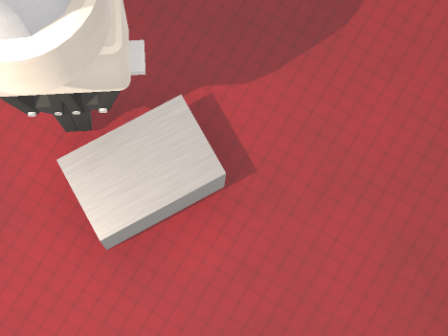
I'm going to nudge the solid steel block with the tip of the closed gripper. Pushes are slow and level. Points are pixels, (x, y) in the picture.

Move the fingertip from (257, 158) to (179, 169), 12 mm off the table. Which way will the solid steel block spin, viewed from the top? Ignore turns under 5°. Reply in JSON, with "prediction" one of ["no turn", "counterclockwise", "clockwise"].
{"prediction": "no turn"}
